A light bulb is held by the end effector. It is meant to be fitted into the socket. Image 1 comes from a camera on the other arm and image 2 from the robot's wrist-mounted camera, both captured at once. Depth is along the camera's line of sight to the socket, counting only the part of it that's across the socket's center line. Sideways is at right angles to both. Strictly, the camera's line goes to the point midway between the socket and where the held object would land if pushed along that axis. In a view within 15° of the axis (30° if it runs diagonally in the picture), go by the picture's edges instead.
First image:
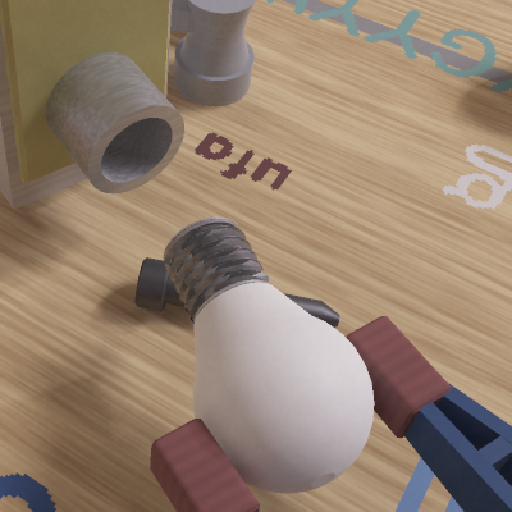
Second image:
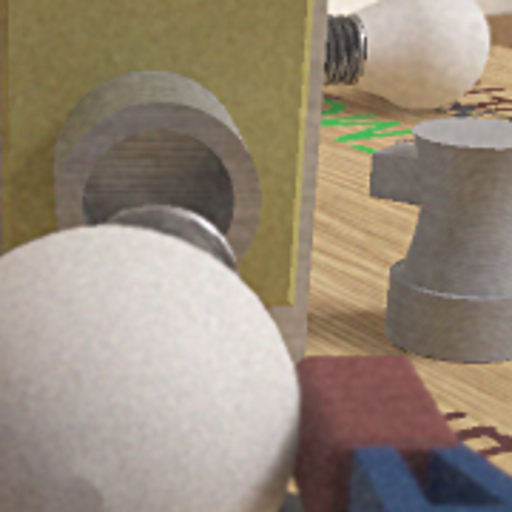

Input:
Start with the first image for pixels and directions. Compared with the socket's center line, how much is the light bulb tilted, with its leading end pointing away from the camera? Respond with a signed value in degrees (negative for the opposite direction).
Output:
5
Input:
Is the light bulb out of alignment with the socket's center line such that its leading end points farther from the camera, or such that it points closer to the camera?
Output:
farther
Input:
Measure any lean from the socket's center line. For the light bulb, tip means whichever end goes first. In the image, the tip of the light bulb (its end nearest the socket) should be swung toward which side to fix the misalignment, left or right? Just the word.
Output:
left
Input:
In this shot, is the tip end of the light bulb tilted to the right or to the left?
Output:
It's tilted to the right.
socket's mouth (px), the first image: [137, 150]
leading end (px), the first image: [201, 243]
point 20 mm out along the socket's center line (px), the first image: [187, 212]
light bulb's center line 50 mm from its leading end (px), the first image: [319, 472]
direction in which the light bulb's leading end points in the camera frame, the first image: [-0.34, -0.72, 0.61]
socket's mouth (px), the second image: [158, 204]
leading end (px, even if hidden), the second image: [159, 281]
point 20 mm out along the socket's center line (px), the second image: [171, 255]
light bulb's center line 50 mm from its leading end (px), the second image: [76, 495]
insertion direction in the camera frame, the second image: [-0.02, -0.39, 0.92]
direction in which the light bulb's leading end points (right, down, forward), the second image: [0.17, -0.38, 0.91]
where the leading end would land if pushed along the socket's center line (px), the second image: [142, 207]
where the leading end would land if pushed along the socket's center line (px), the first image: [129, 155]
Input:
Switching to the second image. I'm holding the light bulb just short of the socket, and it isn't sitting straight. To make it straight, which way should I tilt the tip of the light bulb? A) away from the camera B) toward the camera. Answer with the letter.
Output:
B
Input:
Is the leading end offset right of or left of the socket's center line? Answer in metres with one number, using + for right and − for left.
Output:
-0.002
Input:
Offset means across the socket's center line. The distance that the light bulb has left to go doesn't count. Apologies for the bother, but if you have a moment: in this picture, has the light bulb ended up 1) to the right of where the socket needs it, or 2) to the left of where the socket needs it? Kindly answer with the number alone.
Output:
2
